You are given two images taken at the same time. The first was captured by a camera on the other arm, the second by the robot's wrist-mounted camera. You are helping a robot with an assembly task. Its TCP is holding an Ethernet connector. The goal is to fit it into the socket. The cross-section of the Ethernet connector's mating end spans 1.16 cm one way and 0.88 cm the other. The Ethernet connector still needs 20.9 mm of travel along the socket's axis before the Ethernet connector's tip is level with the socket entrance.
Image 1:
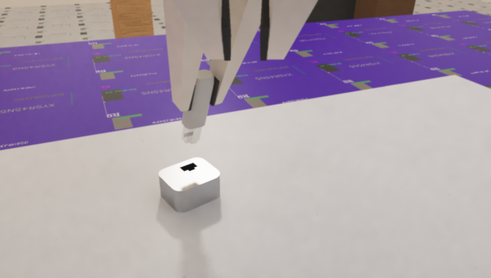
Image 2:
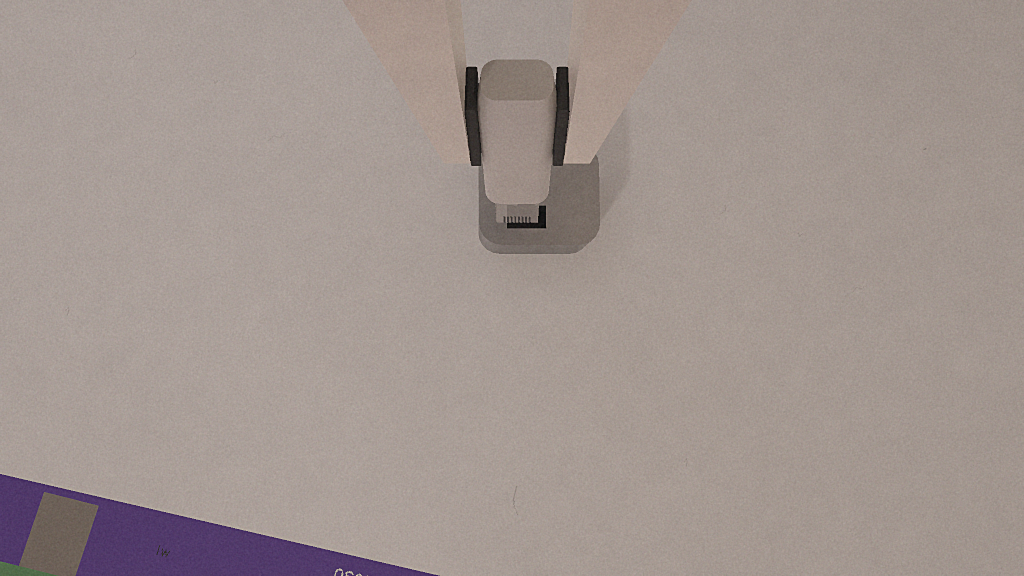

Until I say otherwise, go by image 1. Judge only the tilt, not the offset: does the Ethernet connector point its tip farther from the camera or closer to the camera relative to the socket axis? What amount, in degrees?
Farther, 12 degrees
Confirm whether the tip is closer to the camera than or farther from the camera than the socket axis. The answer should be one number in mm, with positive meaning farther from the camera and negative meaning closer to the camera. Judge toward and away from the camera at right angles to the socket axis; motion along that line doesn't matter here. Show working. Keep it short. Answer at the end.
Image 1: tip at (190, 139), socket at (188, 166)
Image 2: tip at (517, 212), socket at (526, 216)
Let g be the gap along the axis, d the offset away from image 1's camera, and s the offset to the right in image 1
s ≈ 2.4 mm
In image 1 it looks 20.3 mm out along the axis: 0.84 g + 0.54 d = 20.3
In image 2 it looks 0.1 mm out along the axis: 0.22 g - 0.97 d + 0.12 s = 0.1
Solving: g = 21.0 mm, d = 5.0 mm
So: 5.0
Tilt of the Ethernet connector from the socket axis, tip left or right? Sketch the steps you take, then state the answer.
Tip at (190, 139)
50 mm back along its center line: (201, 82)
If it were straight, that would be at (186, 75)
The difference has a component of 13.7 px right
At about 1.49 px/mm, that's 13.7 / 1.49 = 9.2 mm
Its tail end leans asin(9.2 / 50) = 11° that way, so its tip points left
So: Left
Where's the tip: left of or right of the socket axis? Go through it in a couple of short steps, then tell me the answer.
Tip at (190, 139), socket at (188, 166)
Gap along the axis ≈ 20.9 mm
Pushed straight in, it lands at (191, 163)
Its miss has a component of 3.2 px right
Scale that way ≈ 1.32 px/mm
Offset = 3.2 / 1.32 = 2.4 mm
So: Right
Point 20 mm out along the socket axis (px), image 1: (187, 143)
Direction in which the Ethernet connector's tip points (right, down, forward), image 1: [-0.23, 0.76, 0.61]
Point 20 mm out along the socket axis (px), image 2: (532, 202)
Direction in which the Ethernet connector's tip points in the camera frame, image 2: [0.00, 0.35, 0.94]
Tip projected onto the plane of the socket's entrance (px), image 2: (512, 226)
